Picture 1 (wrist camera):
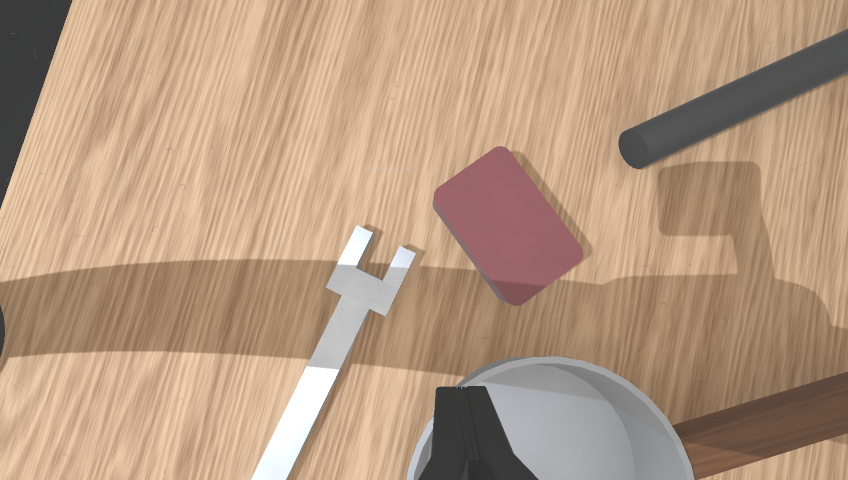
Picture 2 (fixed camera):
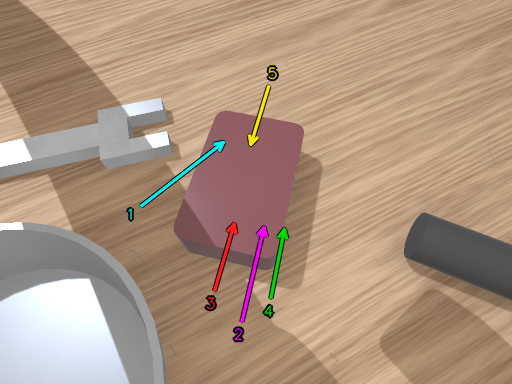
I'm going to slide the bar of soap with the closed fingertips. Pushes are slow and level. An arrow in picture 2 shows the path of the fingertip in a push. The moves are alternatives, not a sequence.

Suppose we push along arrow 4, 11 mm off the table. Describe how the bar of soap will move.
It slides, and turns counterclockwise by about 15° (seen from above).

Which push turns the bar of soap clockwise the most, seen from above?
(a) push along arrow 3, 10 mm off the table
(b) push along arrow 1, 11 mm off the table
(b)

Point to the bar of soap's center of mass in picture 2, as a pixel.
(244, 186)
